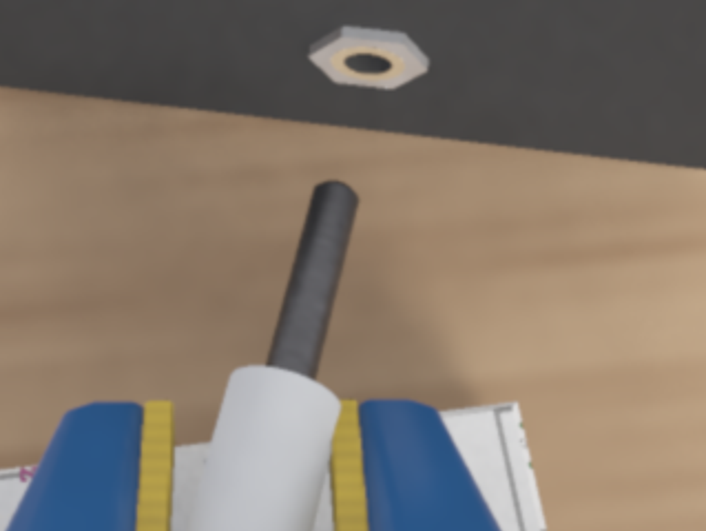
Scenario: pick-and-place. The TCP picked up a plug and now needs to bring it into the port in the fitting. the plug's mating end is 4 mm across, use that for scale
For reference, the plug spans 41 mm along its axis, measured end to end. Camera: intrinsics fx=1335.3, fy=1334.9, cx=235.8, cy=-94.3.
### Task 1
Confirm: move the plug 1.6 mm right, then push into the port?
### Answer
No. Swing the plug's back end 8° right and 10° away from the camera, pivoting on its tip. Then make that move, and slide it straight in.
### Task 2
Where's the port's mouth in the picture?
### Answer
[367, 63]
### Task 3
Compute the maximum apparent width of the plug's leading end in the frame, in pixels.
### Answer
33
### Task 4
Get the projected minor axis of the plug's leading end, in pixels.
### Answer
17
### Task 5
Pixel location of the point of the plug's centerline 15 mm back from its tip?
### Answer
[294, 356]
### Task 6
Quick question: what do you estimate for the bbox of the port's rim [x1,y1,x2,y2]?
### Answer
[343, 52, 392, 74]
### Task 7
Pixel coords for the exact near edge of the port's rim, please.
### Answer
[369, 52]
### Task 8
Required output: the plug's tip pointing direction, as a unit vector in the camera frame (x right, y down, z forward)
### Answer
[0.27, -0.72, 0.64]
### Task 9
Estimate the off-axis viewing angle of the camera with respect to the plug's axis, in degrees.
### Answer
60
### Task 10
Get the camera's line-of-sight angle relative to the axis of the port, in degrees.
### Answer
64
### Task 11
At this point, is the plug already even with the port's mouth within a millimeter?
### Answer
no
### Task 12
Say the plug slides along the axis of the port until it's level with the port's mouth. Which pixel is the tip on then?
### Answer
[349, 60]
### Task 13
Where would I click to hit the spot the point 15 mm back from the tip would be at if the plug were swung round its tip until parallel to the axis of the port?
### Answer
[321, 372]
